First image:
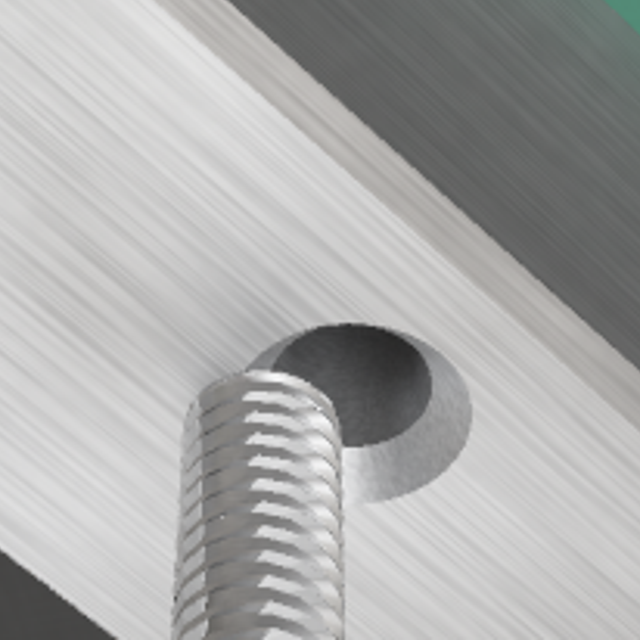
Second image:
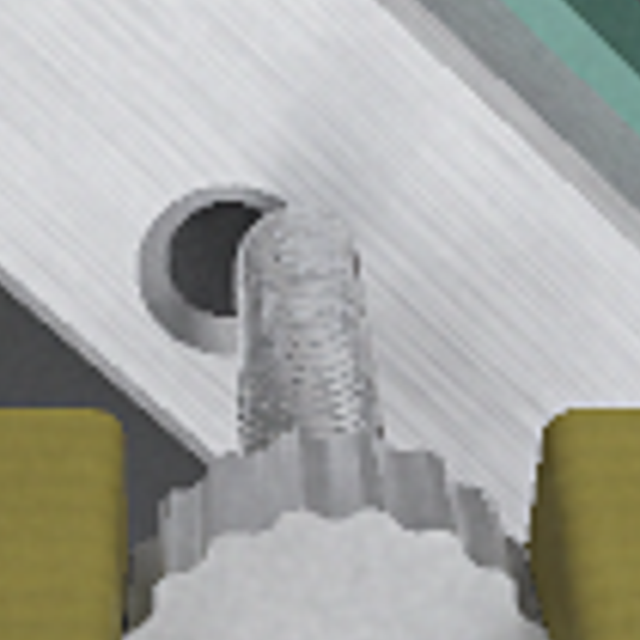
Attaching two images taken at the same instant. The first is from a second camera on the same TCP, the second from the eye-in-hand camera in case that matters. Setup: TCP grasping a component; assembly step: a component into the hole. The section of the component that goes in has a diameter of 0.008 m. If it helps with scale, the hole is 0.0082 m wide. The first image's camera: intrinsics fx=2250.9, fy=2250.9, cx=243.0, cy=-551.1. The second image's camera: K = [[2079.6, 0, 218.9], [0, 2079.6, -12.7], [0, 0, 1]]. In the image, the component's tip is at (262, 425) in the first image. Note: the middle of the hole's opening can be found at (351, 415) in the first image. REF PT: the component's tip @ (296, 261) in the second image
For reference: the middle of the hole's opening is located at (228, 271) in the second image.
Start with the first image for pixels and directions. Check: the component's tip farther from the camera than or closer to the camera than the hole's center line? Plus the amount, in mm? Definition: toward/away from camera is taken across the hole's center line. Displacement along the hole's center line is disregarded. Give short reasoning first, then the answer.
The first image: leading end at (262, 425), hole at (351, 415)
The second image: leading end at (296, 261), hole at (228, 271)
Let g be the gap along the axis, d the offset away from the first image's camera, and s the offset to the right in the first image
s ≈ -4.4 mm
In the first image it looks 0.4 mm out along the axis: 0.73 g + 0.69 d + 0.02 s = 0.4
In the second image it looks -0.6 mm out along the axis: 0.39 g - 0.92 d + 0.07 s = -0.6
Solving: g = 0.3 mm, d = 0.4 mm
=> farther, 0.4 mm
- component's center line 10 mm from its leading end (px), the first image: (259, 597)
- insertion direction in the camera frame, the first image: [0.02, -0.39, 0.92]
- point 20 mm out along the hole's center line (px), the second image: (228, 414)
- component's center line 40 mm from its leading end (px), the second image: (327, 615)
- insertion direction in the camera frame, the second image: [0.00, -0.27, 0.96]
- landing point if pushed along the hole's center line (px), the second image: (296, 260)
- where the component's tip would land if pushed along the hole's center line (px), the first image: (262, 422)

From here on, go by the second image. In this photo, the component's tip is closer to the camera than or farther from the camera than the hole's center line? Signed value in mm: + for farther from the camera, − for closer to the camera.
-0.6
